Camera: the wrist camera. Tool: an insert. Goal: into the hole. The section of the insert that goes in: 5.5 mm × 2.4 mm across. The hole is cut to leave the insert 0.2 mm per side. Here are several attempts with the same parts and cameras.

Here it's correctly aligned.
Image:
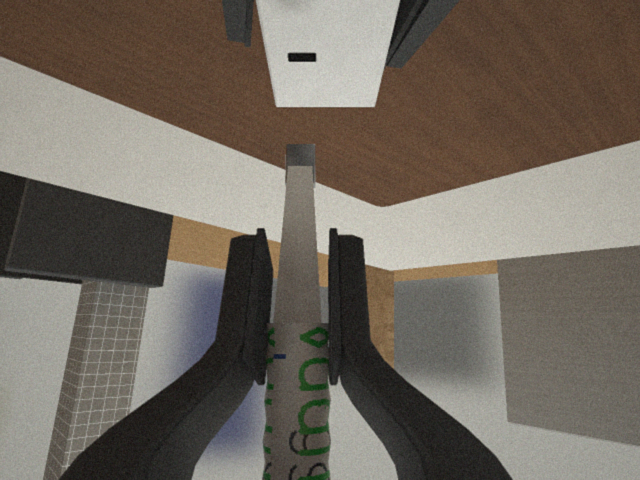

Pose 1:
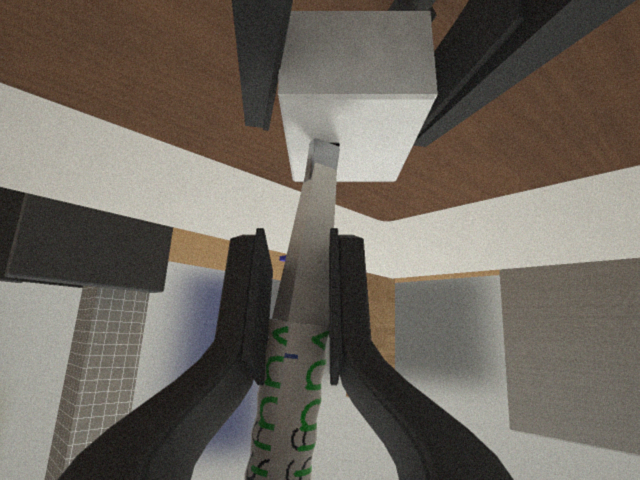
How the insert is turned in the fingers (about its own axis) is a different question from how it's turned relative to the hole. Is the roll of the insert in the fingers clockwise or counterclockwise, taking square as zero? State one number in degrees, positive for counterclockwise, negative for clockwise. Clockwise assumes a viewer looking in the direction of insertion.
-30
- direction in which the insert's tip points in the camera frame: [0.13, -0.97, 0.19]
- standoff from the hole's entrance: 0.7 mm

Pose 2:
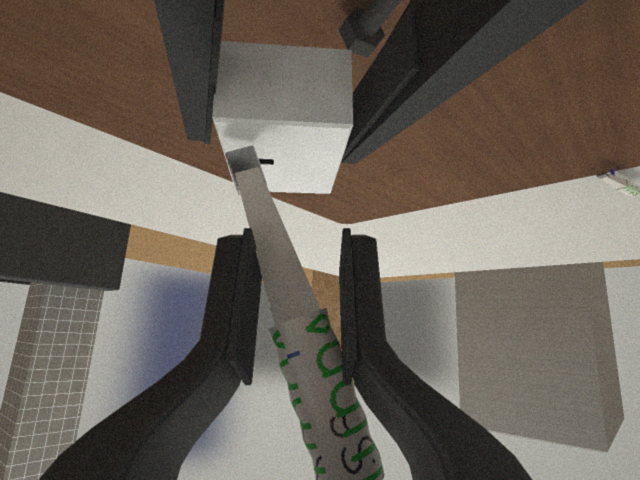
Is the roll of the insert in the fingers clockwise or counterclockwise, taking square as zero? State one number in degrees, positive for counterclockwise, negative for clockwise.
-7
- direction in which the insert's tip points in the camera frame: [-0.34, -0.92, 0.21]
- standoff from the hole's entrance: 2.3 mm

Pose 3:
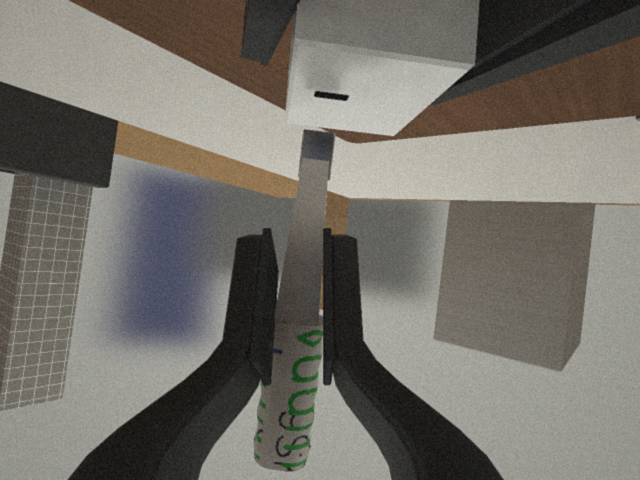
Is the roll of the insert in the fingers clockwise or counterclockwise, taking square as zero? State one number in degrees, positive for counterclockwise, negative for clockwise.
1
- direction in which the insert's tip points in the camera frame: [0.12, -0.99, -0.10]
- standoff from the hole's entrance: 6.0 mm
